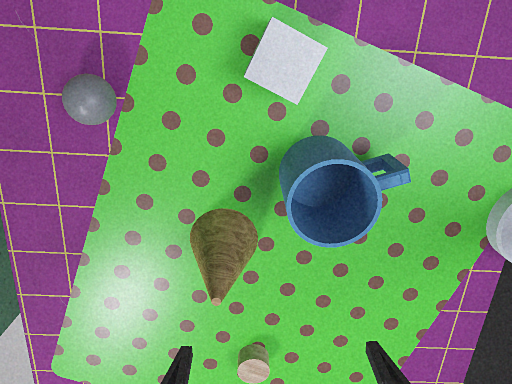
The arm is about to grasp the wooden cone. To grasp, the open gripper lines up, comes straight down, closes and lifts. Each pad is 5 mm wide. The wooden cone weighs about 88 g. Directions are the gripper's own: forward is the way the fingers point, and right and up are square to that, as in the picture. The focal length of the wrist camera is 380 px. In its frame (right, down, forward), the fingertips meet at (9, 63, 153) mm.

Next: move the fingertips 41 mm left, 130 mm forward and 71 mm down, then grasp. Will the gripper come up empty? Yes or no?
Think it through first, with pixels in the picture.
Open fingertips: (170, 298) and (258, 296)
Their height above the table: 97 mm
Way in: clear.
The fingers overlap it by 4 mm from their tips.
Width at the pads: 9 mm
Once gripped, the pads press on it about 15° from head-on.
Weight: about 88 g
Center of mass: (222, 253), 1 mm horizontally from the middle of where it's gripped
The pads can hold that.
Answer: No

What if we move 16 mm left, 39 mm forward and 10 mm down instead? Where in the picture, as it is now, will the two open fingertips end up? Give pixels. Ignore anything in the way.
(173, 308) and (310, 305)

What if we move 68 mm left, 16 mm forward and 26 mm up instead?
(28, 278) and (197, 273)

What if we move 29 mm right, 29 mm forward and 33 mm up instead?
(261, 241) and (418, 238)
